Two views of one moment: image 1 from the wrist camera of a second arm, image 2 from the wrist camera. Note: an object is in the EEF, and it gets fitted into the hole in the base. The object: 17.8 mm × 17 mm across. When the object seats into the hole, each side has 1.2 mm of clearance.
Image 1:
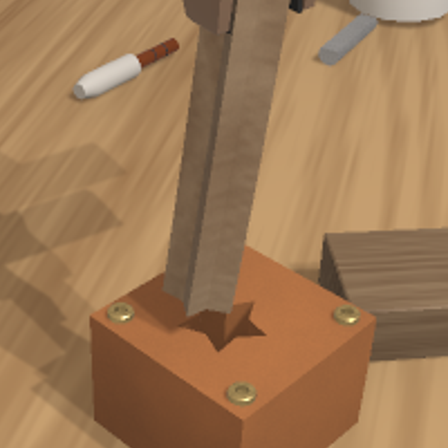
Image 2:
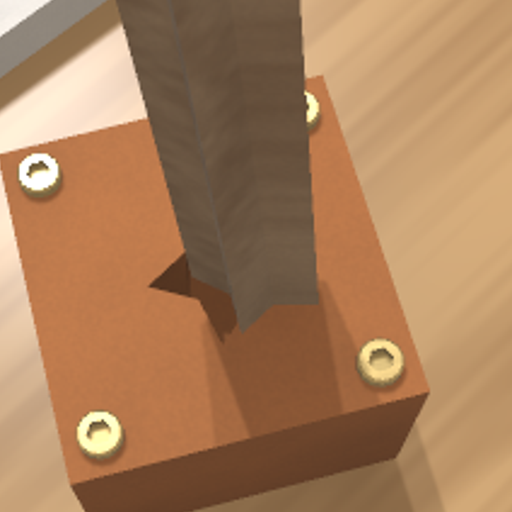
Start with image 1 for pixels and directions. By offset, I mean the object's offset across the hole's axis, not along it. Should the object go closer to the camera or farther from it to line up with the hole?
Closer

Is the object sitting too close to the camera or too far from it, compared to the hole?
Too far

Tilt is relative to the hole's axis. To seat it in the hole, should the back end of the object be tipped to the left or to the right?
left

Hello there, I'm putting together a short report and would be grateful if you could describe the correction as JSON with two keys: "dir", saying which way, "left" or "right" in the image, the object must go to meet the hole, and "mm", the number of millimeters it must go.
{"dir": "right", "mm": 6}

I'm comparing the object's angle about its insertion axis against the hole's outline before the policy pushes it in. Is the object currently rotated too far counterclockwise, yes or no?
No.

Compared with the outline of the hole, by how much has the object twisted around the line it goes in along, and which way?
Clockwise, 12.8°.
